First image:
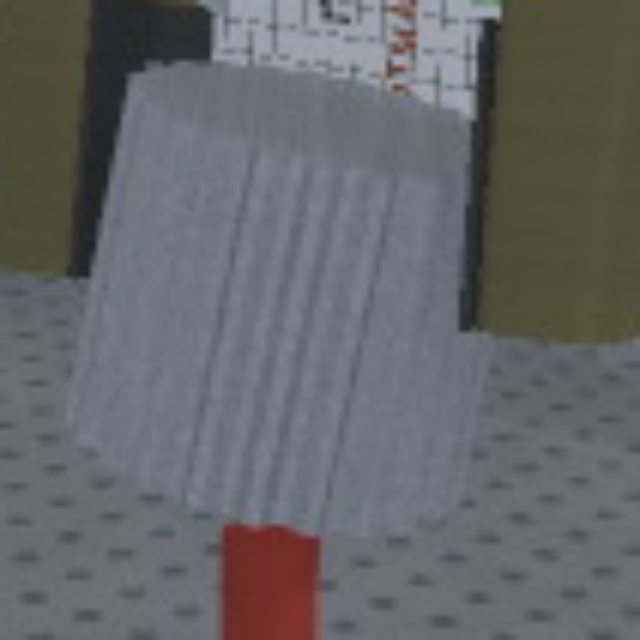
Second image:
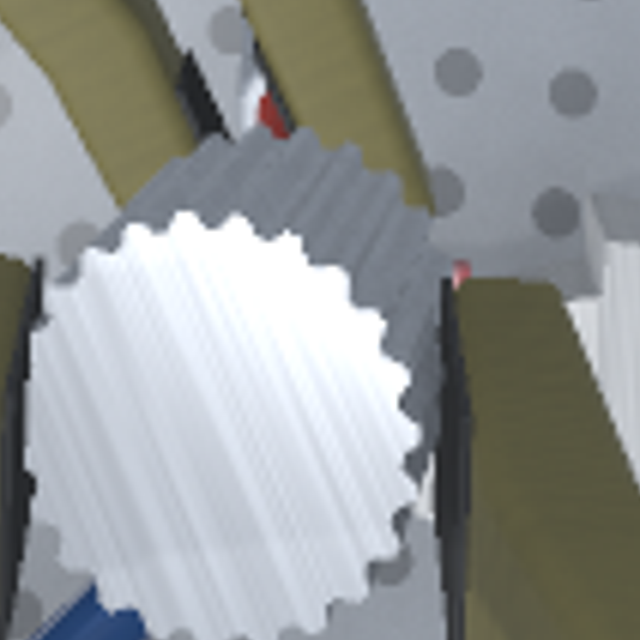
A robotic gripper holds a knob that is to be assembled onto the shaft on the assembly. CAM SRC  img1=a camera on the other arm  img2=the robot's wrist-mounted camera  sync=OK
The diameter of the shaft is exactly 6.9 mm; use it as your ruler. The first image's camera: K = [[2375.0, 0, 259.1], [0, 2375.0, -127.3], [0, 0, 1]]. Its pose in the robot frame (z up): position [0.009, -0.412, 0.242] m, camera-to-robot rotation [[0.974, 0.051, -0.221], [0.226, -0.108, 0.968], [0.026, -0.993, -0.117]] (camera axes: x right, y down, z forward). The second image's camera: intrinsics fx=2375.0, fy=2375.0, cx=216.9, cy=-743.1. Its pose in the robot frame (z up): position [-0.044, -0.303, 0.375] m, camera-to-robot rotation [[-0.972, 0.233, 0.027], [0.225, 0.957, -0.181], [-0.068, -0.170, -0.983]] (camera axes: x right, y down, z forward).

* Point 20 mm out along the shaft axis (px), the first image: (278, 249)
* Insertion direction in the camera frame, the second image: [0.02, 0.08, 1.00]
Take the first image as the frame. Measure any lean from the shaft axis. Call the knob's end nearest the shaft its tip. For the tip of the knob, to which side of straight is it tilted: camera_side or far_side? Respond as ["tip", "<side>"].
["tip", "far_side"]
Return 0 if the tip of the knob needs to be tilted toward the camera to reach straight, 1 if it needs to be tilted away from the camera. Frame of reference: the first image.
0
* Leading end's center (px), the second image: (282, 314)
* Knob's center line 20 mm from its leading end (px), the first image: (320, 169)
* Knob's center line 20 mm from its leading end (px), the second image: (223, 410)
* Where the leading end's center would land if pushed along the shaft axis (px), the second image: (282, 281)
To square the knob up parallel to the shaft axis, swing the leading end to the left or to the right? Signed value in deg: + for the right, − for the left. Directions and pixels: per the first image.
10
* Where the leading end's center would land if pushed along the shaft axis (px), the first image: (260, 548)
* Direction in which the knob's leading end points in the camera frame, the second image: [0.23, 0.10, 0.97]
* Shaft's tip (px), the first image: (270, 532)
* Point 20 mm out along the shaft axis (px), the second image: (298, 438)
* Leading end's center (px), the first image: (262, 447)
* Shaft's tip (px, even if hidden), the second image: (295, 332)
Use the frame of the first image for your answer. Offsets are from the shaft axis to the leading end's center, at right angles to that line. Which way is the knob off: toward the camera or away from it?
Toward the camera, 4.0 mm.
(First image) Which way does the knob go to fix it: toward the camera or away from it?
Away from the camera, 4.0 mm.
